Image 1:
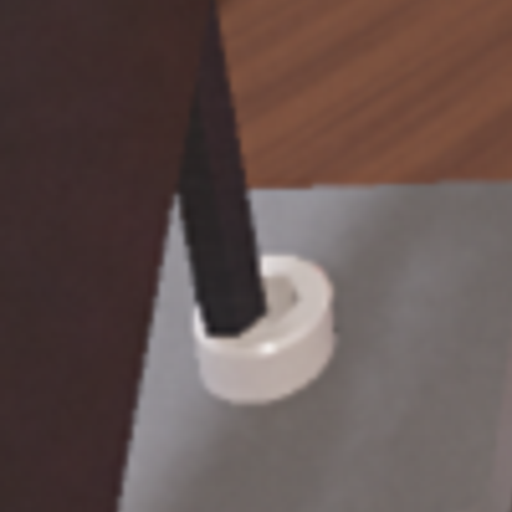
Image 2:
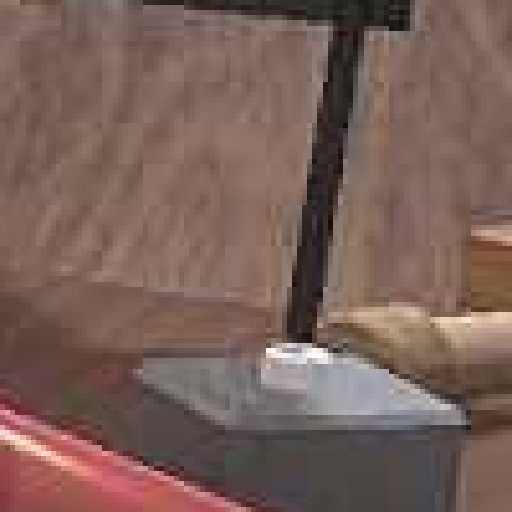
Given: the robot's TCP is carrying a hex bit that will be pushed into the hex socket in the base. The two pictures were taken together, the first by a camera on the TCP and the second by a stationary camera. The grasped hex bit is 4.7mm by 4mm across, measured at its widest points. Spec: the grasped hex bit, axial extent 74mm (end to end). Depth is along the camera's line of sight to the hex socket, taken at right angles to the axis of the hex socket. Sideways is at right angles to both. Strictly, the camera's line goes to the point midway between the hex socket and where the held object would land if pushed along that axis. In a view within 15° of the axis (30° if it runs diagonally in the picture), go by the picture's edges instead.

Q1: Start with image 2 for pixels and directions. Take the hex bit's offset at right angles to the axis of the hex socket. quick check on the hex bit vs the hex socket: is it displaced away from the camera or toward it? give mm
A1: away from the camera, 2.6 mm
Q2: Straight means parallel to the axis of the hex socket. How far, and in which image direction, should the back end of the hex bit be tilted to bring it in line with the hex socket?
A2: 2° to the left
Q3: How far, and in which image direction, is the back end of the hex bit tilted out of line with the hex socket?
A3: 2° to the right
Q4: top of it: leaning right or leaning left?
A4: right
